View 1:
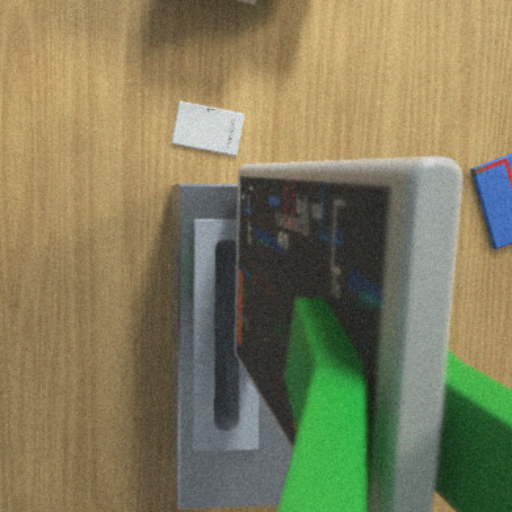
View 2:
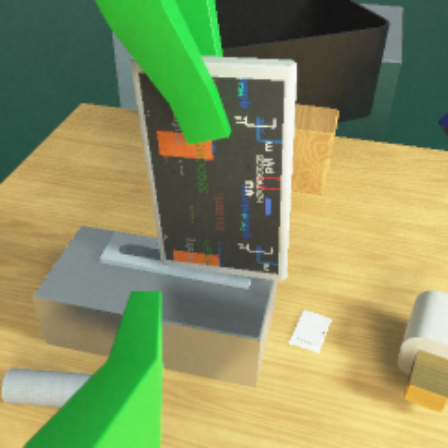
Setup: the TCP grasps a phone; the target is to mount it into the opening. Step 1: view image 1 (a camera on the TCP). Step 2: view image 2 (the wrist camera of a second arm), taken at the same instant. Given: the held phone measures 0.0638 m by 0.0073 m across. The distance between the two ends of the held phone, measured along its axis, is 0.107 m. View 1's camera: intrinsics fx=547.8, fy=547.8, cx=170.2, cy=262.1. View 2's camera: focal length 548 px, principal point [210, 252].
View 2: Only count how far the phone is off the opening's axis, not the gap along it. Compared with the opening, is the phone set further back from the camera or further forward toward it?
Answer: Further forward
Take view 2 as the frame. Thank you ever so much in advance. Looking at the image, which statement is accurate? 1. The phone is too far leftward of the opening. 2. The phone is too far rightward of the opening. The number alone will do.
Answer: 2
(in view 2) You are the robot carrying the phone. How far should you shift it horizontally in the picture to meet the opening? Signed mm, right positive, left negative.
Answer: -22 mm
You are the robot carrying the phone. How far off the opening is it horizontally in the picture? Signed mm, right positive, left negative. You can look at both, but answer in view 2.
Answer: +22 mm
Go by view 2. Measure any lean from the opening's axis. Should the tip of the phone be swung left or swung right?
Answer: It should be swung left.
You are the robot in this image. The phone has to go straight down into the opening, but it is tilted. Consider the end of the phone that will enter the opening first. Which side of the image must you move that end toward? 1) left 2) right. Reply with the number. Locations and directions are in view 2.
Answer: 1
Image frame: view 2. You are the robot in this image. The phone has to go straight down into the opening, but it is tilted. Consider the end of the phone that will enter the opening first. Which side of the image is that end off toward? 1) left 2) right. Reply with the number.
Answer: 2
